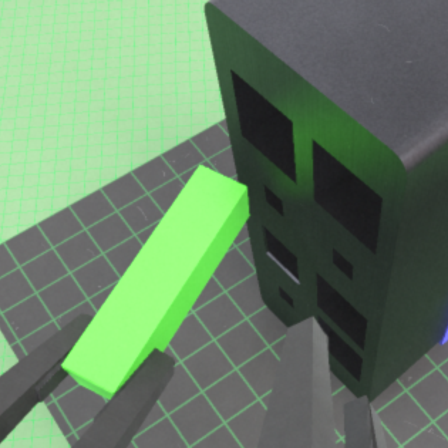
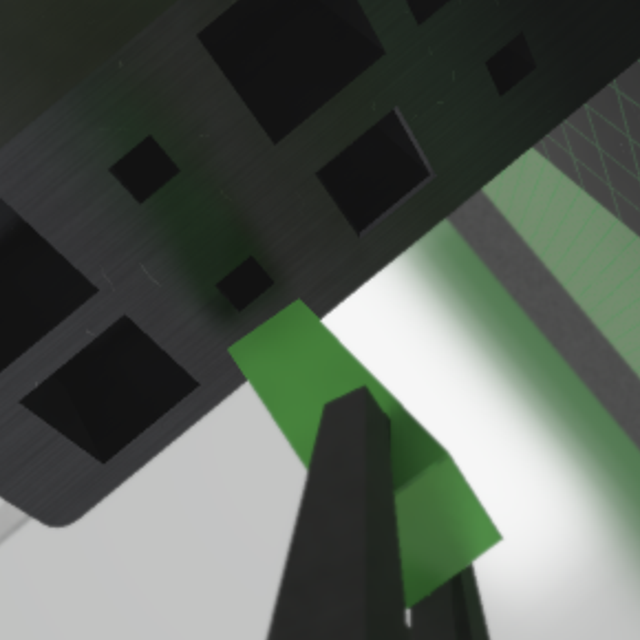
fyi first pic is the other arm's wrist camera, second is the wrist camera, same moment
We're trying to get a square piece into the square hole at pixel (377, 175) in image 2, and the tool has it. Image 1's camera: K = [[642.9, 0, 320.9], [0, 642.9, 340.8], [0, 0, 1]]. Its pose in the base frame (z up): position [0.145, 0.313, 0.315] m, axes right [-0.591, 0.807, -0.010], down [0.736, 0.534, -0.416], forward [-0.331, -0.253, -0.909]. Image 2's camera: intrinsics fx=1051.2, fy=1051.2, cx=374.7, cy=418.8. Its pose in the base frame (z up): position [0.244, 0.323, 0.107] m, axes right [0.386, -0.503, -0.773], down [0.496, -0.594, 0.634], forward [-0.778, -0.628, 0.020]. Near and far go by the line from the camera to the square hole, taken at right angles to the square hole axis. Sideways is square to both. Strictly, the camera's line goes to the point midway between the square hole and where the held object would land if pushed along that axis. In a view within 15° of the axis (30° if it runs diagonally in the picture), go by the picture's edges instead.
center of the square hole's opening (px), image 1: (280,255)
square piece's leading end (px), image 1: (226,190)
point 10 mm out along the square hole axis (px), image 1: (263,268)
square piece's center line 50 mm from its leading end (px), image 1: (155,297)
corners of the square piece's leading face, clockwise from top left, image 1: (201,165), (246,186), (248,213), (207,193)
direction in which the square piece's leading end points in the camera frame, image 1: [0.45, -0.83, 0.33]
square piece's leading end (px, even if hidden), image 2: (285,356)
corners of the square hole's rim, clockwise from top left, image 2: (319,173), (395,110), (432,176), (361,234)
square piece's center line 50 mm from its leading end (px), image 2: (353,441)
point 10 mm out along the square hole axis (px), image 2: (400,196)
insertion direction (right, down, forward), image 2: [-0.48, -0.60, 0.64]
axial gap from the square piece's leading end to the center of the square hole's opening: 11.5 mm
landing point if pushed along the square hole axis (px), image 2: (264,328)
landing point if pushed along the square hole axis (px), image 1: (249,173)
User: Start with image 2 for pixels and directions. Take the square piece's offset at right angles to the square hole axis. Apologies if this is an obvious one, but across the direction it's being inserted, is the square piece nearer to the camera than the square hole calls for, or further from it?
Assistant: further
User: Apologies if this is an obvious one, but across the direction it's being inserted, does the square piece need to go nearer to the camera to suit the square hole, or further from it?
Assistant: nearer
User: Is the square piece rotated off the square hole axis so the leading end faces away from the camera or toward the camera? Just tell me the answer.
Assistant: away
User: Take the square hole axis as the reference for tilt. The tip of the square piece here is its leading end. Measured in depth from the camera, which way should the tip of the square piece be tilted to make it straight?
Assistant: Toward the camera
